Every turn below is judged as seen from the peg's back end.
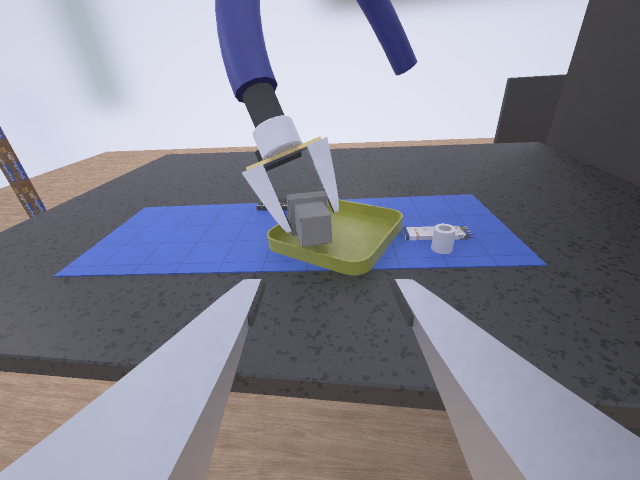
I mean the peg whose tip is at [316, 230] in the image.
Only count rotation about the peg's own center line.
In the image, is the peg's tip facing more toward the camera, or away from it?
toward

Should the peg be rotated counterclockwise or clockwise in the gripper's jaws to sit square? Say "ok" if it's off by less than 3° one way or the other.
clockwise
